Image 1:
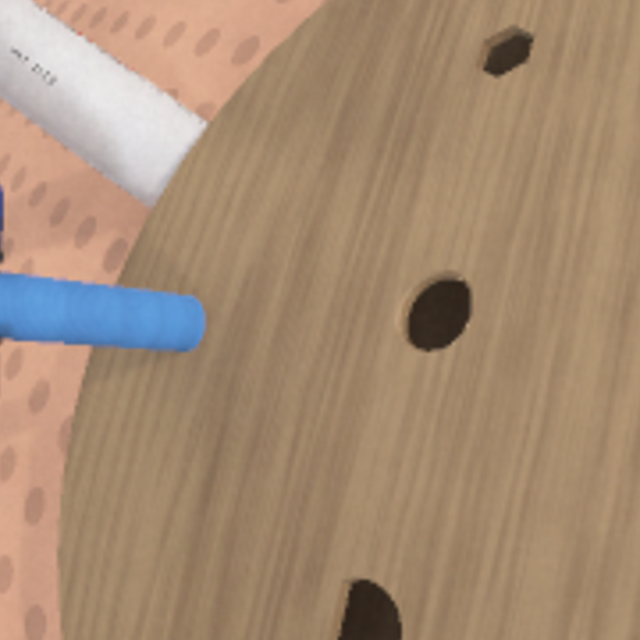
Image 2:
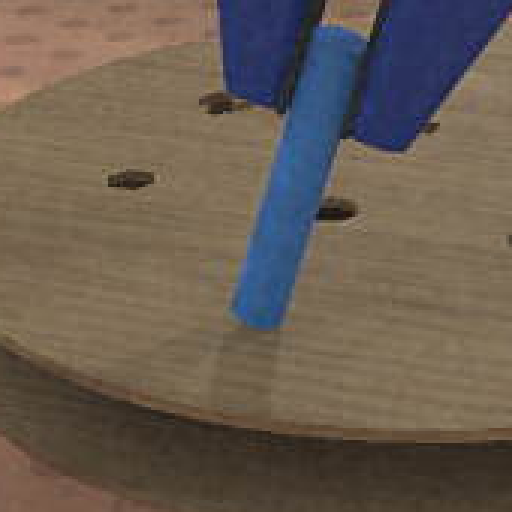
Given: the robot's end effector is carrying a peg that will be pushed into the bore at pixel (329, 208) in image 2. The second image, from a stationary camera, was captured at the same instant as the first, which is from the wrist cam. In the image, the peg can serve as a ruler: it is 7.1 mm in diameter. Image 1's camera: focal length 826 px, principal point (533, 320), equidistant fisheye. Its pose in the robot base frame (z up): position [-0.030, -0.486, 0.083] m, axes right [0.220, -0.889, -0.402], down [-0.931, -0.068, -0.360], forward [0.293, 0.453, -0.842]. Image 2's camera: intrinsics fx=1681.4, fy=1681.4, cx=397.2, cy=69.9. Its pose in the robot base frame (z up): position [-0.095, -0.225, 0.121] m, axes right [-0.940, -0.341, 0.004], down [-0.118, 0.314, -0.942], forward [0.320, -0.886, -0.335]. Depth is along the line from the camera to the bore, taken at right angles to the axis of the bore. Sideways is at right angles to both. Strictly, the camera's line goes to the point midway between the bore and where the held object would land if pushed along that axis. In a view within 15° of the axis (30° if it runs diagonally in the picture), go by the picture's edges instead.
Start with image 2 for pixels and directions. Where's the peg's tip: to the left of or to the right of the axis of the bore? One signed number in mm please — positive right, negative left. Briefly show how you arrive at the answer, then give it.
Leading end at (257, 313), bore at (329, 208)
Gap along the axis ≈ 1.2 mm
Pushed straight in, it lands at (257, 321)
Its miss has a component of 73.3 px left
Scale that way ≈ 7.13 px/mm
Offset = 73.3 / 7.13 = 10.3 mm
So: -10.3
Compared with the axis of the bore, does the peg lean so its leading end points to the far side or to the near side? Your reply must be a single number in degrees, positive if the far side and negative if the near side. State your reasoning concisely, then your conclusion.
If it were straight, the peg would be seen about 62° from end-on
It's seen about 57° from end-on
Its back end leans 62 - 57 = 5° to the near side, so its leading end points to the far side
So: 5
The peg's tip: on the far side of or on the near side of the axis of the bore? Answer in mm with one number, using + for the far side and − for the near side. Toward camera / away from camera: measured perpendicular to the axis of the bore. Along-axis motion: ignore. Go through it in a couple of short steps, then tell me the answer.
Image 2: leading end at (257, 313), bore at (329, 208)
Image 1: leading end at (186, 323), bore at (433, 310)
Let g be the gap along the axis, d the offset away from image 2's camera, and s the offset to the right in image 2
s ≈ -10.3 mm
In image 2 it looks -13.4 mm out along the axis: 0.91 g + 0.41 d + 0.01 s = -13.4
In image 1 it looks 24.6 mm out along the axis: 0.62 g - 0.51 d - 0.6 s = 24.6
Solving: g = 1.1 mm, d = -34.8 mm
So: -34.8
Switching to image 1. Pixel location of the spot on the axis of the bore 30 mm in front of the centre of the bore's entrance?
(238, 165)
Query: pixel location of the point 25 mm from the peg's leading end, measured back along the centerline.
(17, 307)
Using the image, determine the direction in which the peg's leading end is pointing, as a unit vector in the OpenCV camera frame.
[0.43, 0.07, 0.90]
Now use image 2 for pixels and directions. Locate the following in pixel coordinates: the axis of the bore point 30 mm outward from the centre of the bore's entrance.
(327, 19)
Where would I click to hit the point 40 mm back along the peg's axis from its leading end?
(339, 43)
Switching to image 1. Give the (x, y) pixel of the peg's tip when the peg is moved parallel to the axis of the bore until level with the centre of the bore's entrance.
(193, 326)
